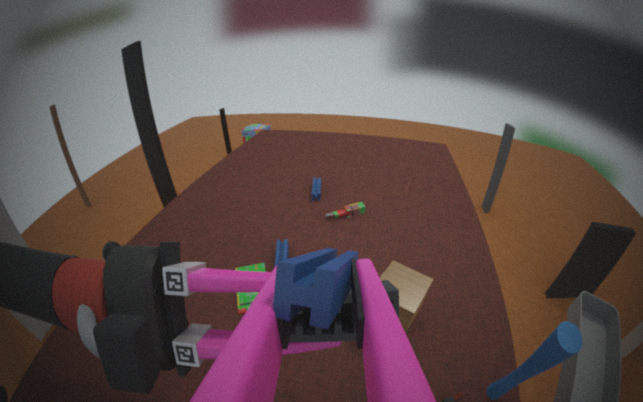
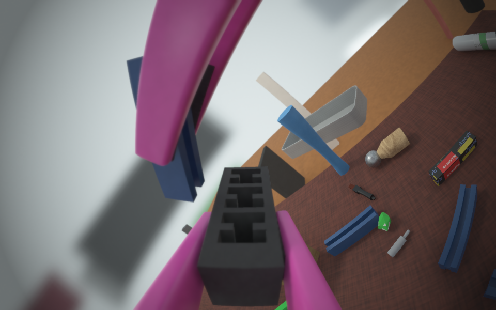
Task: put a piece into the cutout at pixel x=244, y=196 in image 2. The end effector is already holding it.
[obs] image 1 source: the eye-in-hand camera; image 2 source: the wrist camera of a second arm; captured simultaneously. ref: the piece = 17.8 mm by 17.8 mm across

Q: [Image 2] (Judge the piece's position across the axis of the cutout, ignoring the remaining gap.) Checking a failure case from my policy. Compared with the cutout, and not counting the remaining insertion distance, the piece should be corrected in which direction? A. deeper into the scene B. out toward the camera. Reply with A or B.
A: B
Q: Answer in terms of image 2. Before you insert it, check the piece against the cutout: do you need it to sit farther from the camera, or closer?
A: Closer
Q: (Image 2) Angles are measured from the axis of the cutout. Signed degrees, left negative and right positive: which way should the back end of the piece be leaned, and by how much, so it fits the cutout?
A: +3°
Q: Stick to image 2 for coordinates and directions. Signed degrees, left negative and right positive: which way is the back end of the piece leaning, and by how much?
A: -3°
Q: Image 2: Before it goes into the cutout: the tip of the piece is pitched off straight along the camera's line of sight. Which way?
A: Away from the lens
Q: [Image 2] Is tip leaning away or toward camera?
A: away
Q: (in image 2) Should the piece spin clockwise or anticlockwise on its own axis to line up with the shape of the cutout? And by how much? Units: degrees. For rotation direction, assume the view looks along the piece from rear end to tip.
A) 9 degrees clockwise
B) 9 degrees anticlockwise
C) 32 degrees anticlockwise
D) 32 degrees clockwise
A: B
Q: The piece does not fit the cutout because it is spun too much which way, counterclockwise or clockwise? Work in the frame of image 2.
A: clockwise
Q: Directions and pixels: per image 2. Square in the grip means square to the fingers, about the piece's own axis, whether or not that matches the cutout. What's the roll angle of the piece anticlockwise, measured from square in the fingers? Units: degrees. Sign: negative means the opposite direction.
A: -8
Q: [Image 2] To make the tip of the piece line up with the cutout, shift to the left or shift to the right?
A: Right
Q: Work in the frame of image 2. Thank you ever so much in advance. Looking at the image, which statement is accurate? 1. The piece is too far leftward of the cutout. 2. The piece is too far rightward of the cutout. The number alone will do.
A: 1
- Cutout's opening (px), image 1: (337, 319)
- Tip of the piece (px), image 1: (341, 265)
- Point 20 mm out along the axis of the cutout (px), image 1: (337, 331)
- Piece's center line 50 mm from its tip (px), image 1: (320, 281)
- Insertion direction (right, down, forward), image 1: [0.04, 0.12, 0.99]
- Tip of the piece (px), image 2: (185, 189)
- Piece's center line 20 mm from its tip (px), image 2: (176, 159)
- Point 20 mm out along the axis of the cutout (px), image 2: (242, 162)
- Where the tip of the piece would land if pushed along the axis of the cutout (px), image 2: (186, 192)
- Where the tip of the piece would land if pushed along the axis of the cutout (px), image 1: (341, 264)
